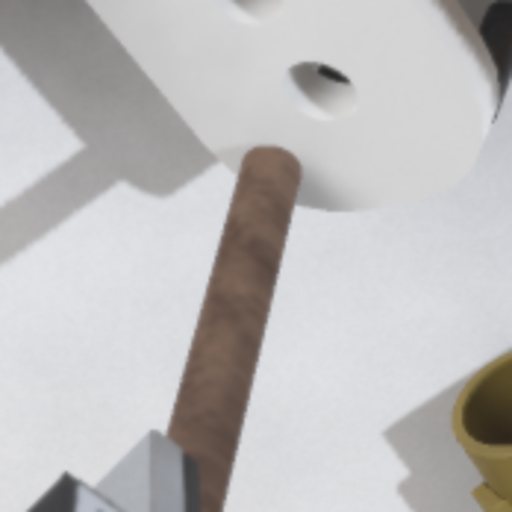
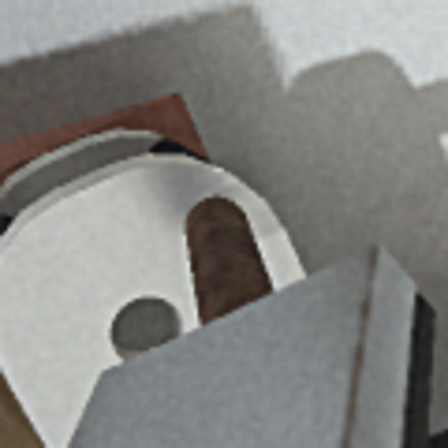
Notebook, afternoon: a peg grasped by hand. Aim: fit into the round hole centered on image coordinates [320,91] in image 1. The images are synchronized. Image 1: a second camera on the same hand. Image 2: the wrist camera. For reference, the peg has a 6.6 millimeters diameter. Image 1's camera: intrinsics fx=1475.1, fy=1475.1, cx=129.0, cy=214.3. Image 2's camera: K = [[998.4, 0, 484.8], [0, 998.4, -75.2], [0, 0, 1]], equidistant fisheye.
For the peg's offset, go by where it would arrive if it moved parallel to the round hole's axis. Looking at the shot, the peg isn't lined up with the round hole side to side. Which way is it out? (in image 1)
Left
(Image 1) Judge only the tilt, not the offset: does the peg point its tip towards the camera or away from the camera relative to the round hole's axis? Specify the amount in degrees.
away, 9°
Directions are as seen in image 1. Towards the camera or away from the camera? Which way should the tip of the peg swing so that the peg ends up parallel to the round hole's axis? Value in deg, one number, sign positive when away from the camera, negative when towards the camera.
-9
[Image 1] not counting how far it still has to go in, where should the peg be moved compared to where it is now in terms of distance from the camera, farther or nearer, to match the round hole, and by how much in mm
nearer, 13 mm
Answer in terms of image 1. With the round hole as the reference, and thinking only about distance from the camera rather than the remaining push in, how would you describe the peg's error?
Further from the camera than the target
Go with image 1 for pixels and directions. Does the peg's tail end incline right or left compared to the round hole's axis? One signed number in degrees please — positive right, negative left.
8
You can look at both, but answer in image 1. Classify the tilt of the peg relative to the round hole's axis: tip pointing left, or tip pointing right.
left
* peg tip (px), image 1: (271,168)
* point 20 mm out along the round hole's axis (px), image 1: (248,237)
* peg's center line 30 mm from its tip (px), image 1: (217,381)
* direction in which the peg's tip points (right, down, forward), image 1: [0.24, -0.68, 0.69]
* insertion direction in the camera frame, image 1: [0.40, -0.72, 0.57]
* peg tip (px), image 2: (216,227)
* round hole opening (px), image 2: (148,333)
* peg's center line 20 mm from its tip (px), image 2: (235,296)
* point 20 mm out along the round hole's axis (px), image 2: (199,406)
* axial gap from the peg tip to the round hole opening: 1 mm
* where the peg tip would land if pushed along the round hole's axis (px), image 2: (214,225)
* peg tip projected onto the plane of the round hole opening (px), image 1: (274,163)
